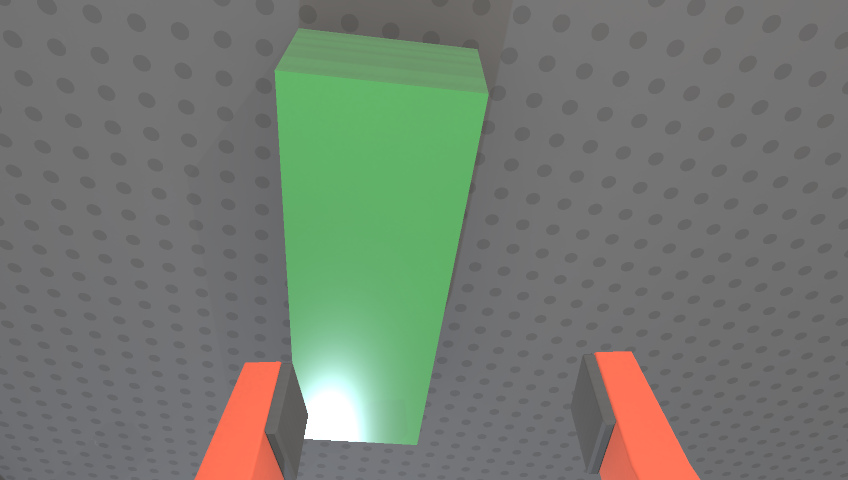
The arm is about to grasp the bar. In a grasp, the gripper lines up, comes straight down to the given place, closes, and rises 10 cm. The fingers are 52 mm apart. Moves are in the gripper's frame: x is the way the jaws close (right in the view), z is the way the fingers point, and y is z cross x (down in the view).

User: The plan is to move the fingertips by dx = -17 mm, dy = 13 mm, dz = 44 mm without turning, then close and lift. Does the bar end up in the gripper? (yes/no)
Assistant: yes

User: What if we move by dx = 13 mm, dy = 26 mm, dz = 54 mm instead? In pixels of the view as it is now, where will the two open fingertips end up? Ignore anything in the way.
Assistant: (391, 287) and (565, 282)

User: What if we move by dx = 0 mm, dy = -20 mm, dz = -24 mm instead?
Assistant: (241, 455) and (640, 444)
